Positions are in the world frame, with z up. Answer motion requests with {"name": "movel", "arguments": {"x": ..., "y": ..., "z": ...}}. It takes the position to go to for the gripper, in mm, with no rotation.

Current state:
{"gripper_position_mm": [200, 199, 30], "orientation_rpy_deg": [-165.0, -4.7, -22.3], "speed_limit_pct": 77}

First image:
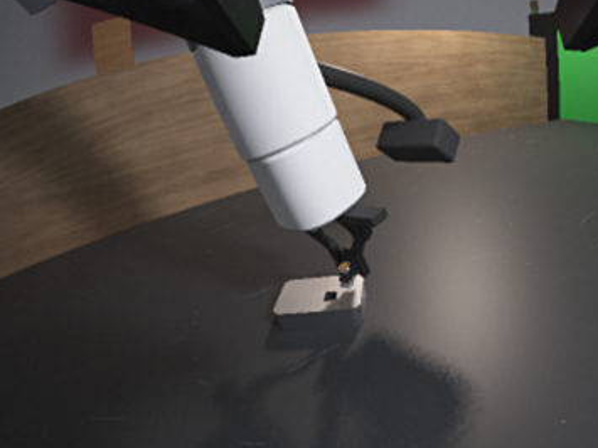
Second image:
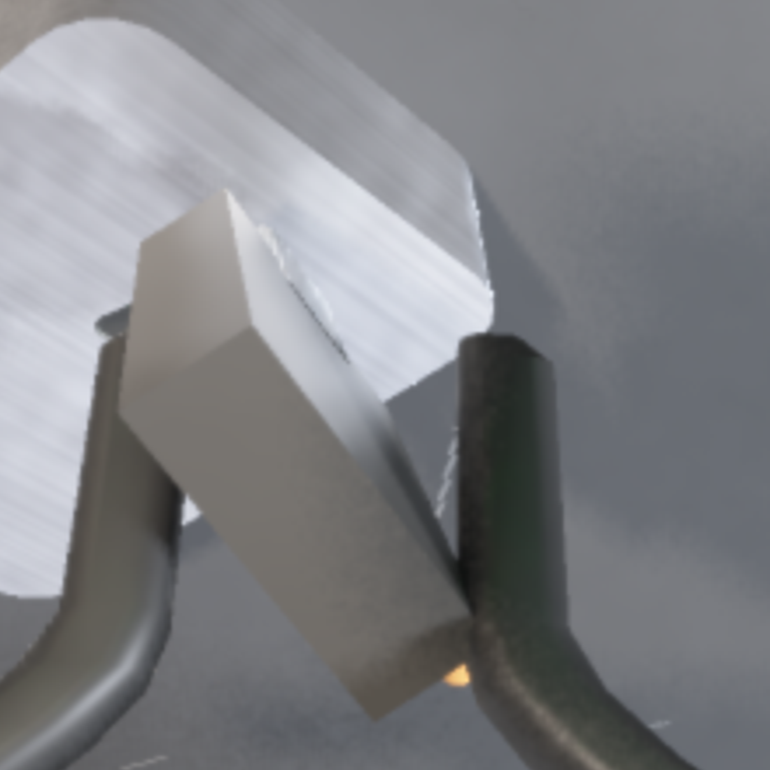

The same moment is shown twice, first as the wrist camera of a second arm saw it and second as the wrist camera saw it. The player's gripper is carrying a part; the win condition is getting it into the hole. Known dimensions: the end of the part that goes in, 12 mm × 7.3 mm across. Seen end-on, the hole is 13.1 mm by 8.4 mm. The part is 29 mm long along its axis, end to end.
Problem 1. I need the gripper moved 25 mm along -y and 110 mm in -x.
{"name": "movel", "arguments": {"x": 90, "y": 174, "z": 30}}
